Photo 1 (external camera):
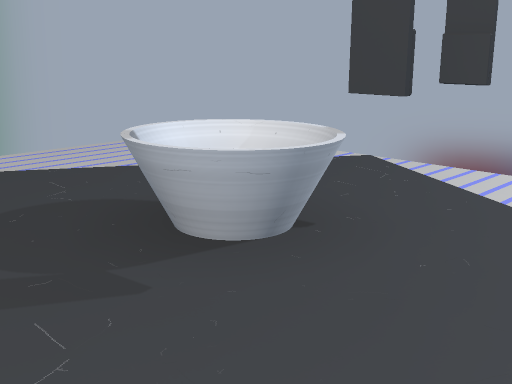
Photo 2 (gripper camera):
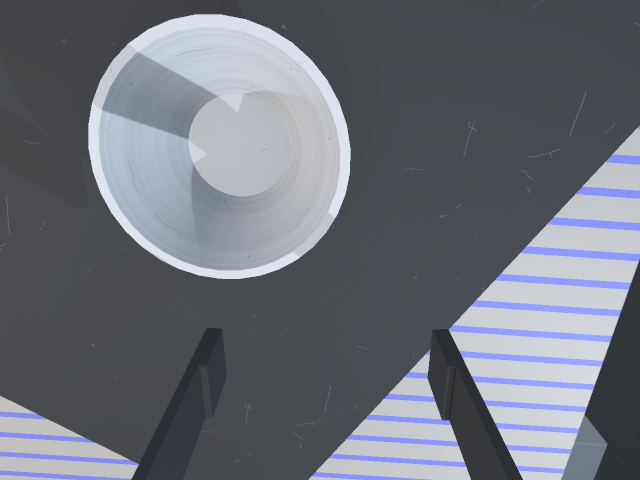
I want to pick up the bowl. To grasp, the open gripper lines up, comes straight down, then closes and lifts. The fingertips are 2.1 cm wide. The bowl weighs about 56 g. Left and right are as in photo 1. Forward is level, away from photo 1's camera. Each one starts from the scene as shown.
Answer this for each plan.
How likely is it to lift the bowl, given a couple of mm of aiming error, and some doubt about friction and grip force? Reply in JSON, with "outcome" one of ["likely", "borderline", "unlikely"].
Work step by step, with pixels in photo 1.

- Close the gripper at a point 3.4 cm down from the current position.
Open fingertips: (377, 191) and (455, 162)
Their height above the table: 2.3 cm
Way in: clear.
Between the pads: nothing. They close 1.0 cm to the side of it.
Answer: {"outcome": "unlikely"}

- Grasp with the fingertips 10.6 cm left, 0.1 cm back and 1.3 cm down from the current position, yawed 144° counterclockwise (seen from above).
Open fingertips: (53, 121) and (243, 117)
Their height above the table: 4.4 cm
Way in: clear.
Between the pads: nothing. They close 0.6 cm short of it.
Answer: {"outcome": "unlikely"}
